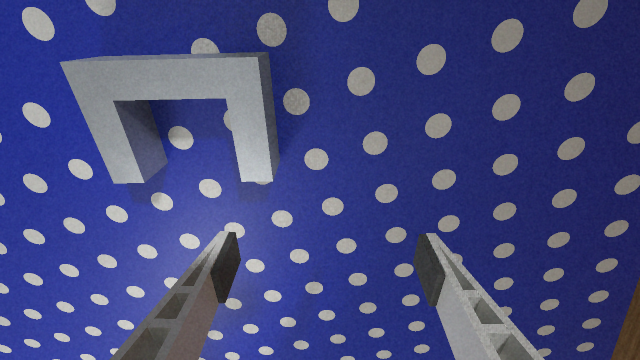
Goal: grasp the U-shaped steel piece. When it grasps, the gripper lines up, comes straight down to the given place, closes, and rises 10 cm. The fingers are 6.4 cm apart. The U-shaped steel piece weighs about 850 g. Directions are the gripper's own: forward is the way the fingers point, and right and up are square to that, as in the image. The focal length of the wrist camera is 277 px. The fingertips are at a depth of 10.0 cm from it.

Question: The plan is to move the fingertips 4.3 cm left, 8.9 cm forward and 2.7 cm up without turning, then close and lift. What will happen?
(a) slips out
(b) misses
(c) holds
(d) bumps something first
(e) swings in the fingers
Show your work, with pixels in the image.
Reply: Open fingertips: (202, 108) and (308, 108)
Their height above the table: 0.9 cm
Way in: clear.
The fingers overlap it by 2.0 cm from their tips.
Width at the pads: 1.9 cm
Once gripped, the pads press on it head-on.
Weight: about 850 g
Center of mass: (185, 107), 4.0 cm horizontally from the middle of where it's gripped
The pads can hold that.
Answer: c

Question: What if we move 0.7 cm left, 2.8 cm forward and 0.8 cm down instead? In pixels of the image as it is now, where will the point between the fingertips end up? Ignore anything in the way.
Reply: (310, 218)

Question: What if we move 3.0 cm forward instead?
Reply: (326, 201)

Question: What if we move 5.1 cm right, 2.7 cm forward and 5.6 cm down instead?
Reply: (420, 291)

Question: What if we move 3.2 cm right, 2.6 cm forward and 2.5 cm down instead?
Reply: (391, 249)
